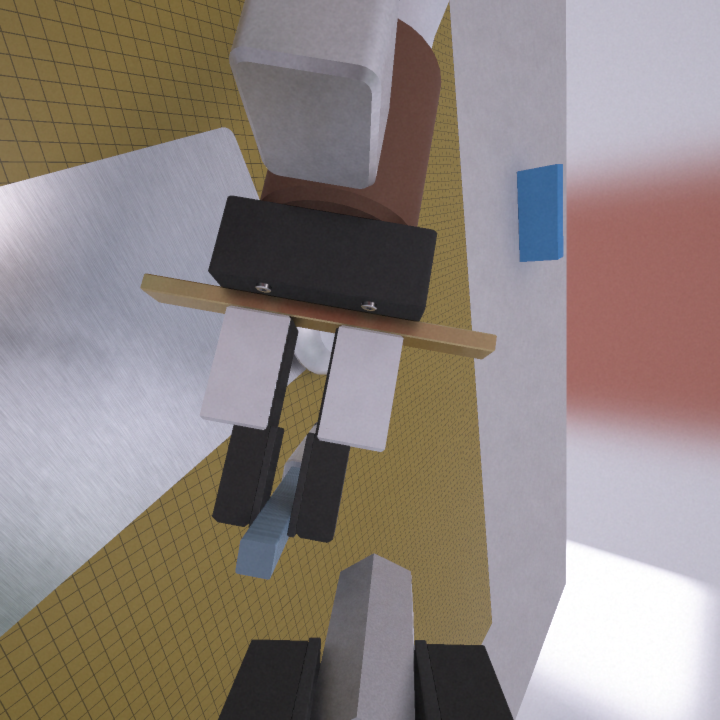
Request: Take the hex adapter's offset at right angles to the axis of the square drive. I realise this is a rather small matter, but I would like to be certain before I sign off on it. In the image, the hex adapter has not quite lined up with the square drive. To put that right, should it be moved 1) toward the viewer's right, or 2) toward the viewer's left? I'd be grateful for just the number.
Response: 2
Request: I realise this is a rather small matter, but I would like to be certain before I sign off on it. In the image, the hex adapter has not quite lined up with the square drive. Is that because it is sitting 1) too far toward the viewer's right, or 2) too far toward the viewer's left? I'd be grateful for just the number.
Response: 1
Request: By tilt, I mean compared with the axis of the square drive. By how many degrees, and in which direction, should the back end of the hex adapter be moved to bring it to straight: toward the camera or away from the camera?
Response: 9.1°, toward the camera
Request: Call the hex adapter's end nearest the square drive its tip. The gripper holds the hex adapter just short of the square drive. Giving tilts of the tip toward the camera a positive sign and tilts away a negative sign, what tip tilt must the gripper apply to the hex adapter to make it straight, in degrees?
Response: -9.1°
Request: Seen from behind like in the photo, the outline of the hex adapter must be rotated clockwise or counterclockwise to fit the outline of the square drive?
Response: clockwise
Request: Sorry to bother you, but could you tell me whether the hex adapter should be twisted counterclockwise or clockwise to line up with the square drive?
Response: Clockwise
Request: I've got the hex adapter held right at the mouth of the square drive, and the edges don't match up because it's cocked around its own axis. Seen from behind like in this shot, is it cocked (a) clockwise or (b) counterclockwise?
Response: b
